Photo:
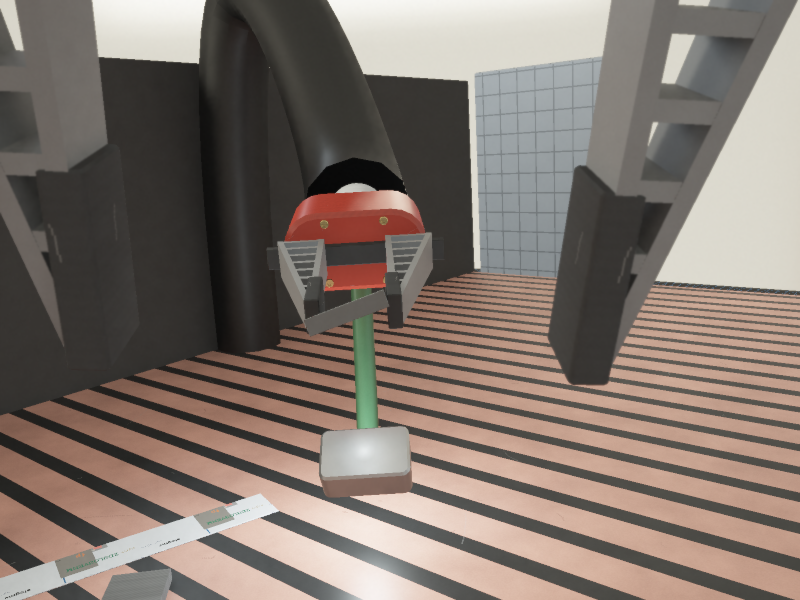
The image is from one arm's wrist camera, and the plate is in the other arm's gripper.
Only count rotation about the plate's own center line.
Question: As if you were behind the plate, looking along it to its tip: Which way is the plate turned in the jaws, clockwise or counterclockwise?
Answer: clockwise
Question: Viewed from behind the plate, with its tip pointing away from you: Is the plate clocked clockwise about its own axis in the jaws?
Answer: yes
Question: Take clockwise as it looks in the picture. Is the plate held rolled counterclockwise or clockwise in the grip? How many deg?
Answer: counterclockwise, 17°
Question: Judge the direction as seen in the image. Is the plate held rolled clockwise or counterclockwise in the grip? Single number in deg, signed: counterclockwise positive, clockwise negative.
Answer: 17
